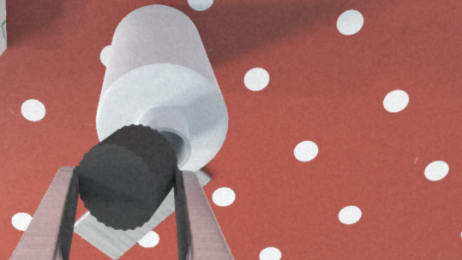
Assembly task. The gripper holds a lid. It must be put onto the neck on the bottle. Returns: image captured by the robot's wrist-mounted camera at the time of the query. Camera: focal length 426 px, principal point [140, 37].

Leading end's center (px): [140, 162]
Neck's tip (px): [164, 150]
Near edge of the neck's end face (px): [163, 126]
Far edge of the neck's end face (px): [164, 173]
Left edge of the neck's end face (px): [136, 151]
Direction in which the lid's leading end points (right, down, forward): [0.39, -0.11, 0.92]
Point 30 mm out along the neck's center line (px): [169, 216]

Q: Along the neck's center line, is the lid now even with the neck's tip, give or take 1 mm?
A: No
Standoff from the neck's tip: 10.1 mm
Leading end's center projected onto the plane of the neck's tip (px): [140, 143]

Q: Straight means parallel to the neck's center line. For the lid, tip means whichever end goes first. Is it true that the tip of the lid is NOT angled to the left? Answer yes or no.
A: yes

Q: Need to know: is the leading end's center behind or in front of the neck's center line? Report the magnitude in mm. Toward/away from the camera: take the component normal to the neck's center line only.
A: In front, 2.8 mm

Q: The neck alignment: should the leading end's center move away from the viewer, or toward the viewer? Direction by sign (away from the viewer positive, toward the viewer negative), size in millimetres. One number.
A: +2.8

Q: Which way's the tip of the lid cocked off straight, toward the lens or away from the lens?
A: Away

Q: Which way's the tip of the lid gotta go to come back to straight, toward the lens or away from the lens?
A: Toward
